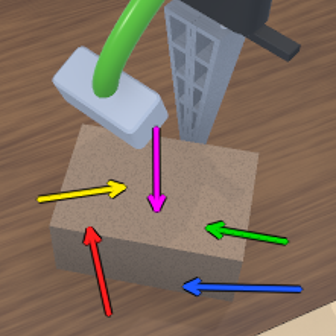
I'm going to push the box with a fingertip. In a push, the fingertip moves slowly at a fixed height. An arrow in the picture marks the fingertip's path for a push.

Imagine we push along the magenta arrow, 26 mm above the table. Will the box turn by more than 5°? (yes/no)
no
